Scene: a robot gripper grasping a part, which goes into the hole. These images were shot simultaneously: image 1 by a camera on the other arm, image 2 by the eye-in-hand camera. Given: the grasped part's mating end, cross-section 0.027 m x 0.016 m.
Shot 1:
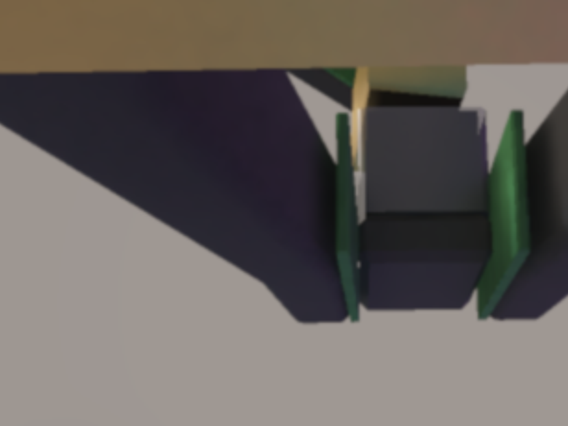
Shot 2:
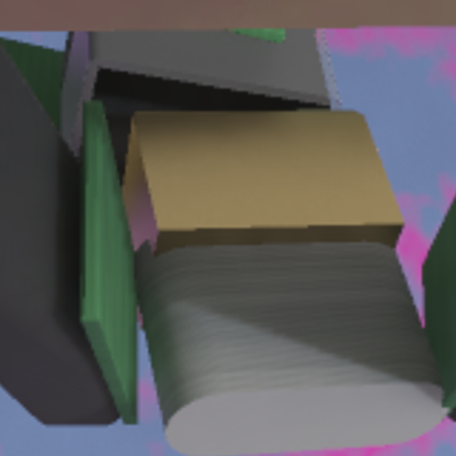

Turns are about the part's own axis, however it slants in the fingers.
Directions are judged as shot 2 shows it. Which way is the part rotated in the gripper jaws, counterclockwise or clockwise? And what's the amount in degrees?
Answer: 10 deg clockwise

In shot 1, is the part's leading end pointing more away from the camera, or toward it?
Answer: toward
